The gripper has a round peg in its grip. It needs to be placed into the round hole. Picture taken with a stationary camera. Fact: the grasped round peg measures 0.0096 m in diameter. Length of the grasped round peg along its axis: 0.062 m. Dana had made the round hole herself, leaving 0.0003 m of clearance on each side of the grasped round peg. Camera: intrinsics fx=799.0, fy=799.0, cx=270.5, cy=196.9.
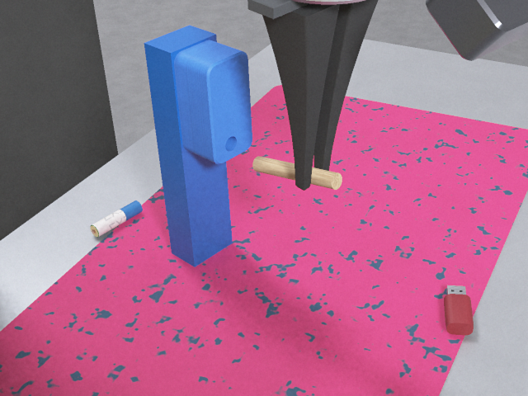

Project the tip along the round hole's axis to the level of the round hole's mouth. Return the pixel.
(225, 149)

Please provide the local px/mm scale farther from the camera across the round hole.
1.0

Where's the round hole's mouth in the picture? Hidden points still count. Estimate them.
(231, 143)

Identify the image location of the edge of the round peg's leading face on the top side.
(260, 156)

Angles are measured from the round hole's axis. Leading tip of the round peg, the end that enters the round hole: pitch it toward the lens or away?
Toward the lens

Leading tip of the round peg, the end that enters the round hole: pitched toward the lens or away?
Away

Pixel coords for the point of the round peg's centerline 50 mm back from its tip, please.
(320, 177)

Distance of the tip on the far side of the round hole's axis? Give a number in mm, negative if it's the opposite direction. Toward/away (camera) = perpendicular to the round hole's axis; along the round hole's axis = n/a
-2.9

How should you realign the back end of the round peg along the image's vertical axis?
Tilt it down

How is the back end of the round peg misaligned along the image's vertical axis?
Tilted up

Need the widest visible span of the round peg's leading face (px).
16 px

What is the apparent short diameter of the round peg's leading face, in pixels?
11 px

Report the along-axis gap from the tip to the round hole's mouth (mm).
28.8 mm

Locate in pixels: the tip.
(258, 163)
